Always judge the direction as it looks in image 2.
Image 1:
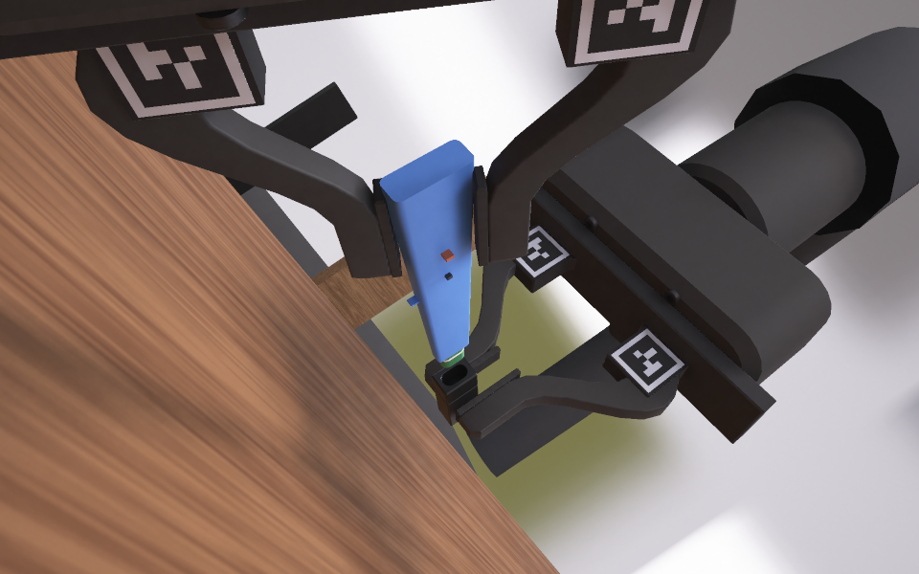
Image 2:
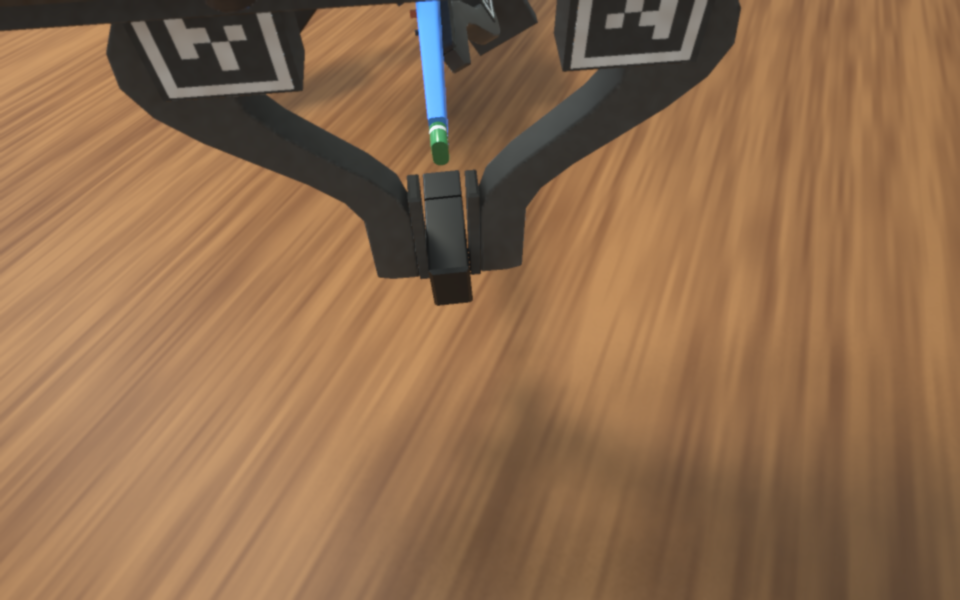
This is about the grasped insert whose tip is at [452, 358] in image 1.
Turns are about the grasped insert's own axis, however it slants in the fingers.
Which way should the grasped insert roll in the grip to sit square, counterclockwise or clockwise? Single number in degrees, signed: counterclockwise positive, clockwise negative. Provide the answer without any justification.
28
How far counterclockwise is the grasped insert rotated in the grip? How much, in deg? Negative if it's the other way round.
-28
